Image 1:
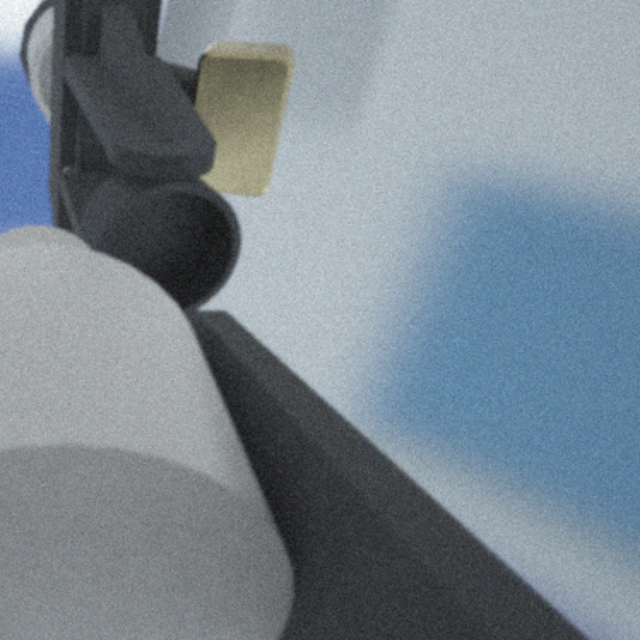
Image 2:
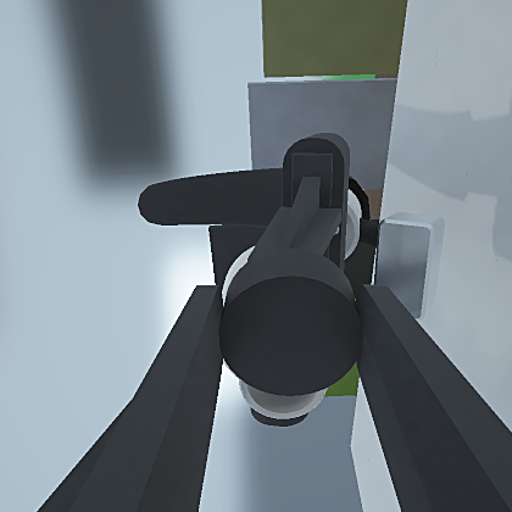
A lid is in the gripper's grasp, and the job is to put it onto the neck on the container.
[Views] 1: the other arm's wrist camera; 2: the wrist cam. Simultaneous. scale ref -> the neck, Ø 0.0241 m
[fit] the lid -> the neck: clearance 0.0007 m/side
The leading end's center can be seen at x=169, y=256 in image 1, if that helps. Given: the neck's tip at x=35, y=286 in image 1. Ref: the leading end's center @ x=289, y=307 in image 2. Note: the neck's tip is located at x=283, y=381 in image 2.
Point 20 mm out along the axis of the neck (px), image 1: x=32, y=239
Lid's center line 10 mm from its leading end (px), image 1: x=152, y=236
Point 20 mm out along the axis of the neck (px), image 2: x=285, y=428
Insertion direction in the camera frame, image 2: [0.00, -0.35, 0.94]
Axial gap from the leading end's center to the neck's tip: 10 mm
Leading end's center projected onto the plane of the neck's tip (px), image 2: x=288, y=291
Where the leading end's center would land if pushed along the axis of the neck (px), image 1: x=180, y=282
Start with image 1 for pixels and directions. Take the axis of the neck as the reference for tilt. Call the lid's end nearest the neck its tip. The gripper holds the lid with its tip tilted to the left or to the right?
The tip is tilted to the right.
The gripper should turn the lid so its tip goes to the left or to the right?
So the tip goes to the left.
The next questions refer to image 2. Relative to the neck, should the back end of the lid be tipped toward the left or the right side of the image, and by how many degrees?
Toward the right side, 1.9 degrees
